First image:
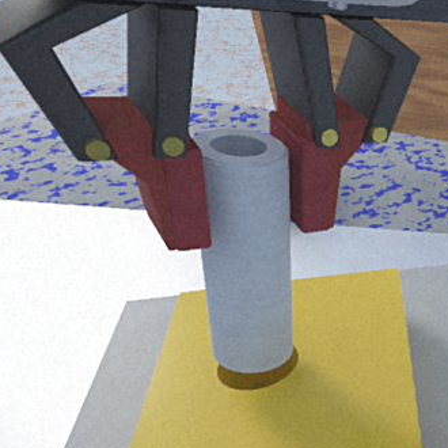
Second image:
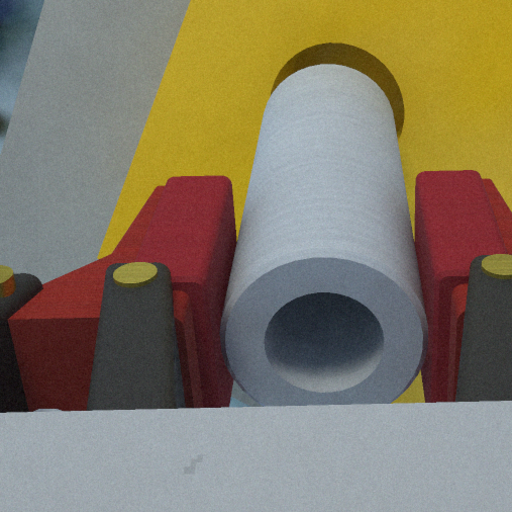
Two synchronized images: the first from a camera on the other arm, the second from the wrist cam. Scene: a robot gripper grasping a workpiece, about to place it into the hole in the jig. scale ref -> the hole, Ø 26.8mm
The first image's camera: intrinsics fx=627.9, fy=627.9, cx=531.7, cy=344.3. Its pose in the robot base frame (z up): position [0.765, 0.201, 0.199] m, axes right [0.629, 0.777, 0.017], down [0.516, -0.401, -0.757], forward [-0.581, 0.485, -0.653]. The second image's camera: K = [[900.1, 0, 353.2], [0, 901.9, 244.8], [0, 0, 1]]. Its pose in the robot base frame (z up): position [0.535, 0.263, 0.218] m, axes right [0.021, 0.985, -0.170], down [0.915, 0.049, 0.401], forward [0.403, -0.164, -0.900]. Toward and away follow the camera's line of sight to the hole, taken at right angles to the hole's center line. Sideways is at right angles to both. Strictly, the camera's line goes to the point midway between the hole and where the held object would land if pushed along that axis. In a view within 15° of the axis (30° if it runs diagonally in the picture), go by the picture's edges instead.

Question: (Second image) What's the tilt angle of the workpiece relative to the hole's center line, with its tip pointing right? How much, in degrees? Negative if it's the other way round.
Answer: -11

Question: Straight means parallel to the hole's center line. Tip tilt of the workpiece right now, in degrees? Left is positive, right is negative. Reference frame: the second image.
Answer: +11°

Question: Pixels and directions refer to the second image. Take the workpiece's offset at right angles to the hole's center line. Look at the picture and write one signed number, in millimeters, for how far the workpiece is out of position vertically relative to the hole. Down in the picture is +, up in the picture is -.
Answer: +1.2 mm

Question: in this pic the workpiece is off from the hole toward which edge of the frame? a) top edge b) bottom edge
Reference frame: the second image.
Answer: b

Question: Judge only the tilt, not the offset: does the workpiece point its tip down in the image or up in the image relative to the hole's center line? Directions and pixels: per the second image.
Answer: Up

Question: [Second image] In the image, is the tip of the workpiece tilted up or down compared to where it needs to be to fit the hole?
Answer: up
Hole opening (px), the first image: [258, 363]
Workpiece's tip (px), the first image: [253, 348]
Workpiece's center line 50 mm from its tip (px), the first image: [244, 215]
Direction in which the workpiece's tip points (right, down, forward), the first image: [-0.21, 0.78, 0.59]
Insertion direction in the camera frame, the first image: [-0.02, 0.76, 0.65]
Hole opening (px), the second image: [336, 111]
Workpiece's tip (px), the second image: [328, 128]
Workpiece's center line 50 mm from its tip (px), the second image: [326, 257]
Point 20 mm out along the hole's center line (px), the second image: [314, 142]
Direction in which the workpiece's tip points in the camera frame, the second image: [-0.02, -0.47, 0.88]
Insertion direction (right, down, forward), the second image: [0.17, -0.40, 0.90]
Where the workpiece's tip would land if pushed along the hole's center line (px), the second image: [336, 117]
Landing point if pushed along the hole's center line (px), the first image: [259, 364]
